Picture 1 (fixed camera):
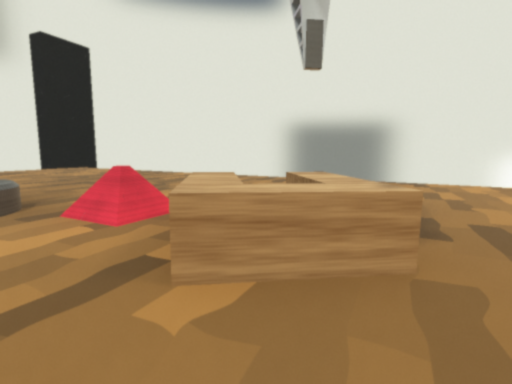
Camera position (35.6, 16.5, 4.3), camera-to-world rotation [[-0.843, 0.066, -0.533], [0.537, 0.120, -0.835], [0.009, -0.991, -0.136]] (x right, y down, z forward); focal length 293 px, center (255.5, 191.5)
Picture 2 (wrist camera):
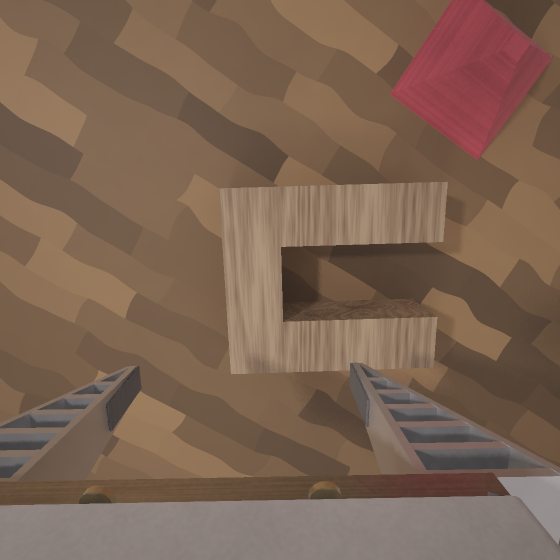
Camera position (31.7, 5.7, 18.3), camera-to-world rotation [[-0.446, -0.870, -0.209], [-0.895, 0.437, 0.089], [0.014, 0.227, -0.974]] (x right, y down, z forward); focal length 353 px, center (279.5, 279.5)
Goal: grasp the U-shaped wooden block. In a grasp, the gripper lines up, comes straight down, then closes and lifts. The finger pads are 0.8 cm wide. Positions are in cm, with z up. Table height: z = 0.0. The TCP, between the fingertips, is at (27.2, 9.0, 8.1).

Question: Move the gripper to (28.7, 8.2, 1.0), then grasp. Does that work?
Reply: Yes

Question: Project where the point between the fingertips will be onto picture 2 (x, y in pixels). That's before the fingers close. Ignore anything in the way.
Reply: (256, 274)

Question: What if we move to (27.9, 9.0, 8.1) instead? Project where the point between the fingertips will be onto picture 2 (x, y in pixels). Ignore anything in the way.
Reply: (234, 357)
